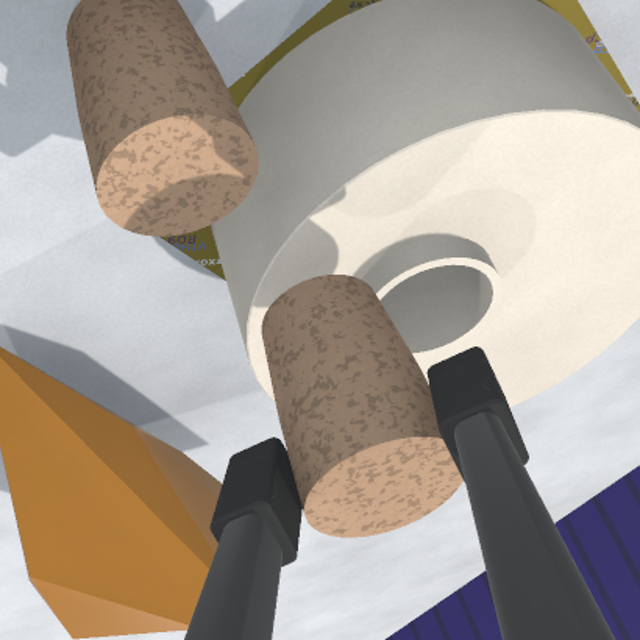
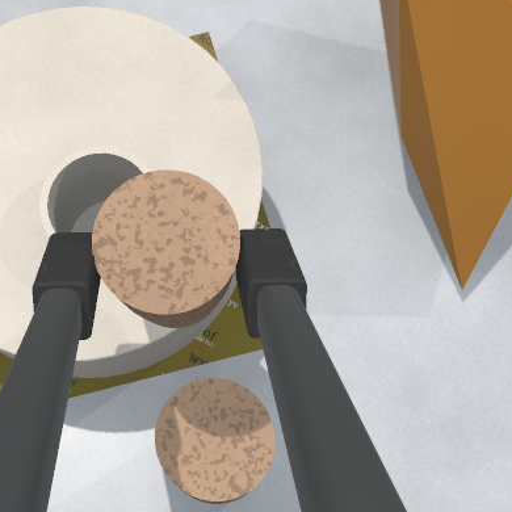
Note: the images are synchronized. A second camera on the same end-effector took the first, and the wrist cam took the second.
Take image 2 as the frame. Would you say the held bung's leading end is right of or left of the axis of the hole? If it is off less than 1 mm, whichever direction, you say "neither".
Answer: right
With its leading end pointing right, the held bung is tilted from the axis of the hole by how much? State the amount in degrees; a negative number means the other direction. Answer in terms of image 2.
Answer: 2
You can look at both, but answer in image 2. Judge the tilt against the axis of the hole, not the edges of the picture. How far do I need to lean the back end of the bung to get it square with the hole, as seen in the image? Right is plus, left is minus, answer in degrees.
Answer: 2°
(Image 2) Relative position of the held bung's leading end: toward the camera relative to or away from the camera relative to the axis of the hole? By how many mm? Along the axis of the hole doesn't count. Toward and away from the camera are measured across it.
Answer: toward, 24.0 mm
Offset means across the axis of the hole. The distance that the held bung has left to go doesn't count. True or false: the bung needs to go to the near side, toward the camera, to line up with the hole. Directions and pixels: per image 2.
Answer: False
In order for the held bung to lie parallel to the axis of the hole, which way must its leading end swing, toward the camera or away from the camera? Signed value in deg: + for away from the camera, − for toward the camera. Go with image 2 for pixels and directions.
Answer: -1
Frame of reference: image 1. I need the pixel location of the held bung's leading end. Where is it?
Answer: (320, 318)
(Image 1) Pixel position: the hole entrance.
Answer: (431, 311)
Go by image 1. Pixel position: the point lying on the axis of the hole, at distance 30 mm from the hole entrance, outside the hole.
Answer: (486, 433)
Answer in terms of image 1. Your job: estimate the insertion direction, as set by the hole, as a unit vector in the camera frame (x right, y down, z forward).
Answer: [-0.25, -0.76, 0.60]
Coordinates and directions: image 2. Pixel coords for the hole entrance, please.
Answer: (99, 202)
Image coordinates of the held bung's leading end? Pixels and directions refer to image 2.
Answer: (175, 279)
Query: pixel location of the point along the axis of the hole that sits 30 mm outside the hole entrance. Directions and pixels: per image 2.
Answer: (84, 158)
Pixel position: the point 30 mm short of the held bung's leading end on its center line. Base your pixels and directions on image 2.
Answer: (167, 249)
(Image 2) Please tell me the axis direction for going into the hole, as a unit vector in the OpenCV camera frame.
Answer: [0.09, 0.31, 0.95]
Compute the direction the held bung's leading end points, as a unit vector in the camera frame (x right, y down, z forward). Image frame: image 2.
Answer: [0.12, 0.29, 0.95]
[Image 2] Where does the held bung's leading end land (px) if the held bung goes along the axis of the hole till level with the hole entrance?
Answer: (175, 284)
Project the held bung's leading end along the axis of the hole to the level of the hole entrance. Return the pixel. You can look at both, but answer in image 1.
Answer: (311, 295)
